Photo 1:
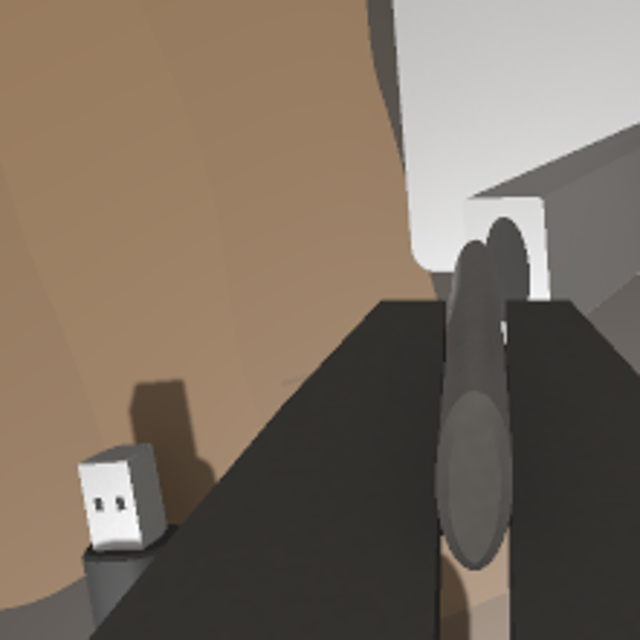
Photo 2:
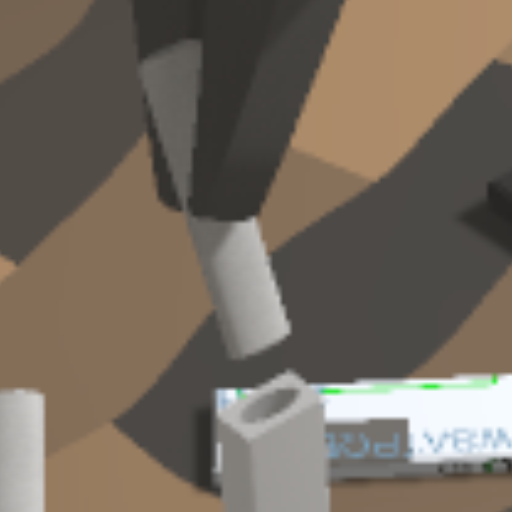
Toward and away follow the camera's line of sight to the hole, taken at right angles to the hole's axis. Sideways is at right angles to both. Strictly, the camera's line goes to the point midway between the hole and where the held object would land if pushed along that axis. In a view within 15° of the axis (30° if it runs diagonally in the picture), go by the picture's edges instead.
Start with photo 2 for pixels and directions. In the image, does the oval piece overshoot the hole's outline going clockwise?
Yes.

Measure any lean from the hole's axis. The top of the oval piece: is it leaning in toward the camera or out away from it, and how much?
Out away from the camera, 18 degrees

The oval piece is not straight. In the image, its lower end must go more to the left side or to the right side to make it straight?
left

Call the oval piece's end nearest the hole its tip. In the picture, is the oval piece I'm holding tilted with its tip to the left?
No

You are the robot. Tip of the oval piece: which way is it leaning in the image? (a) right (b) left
a
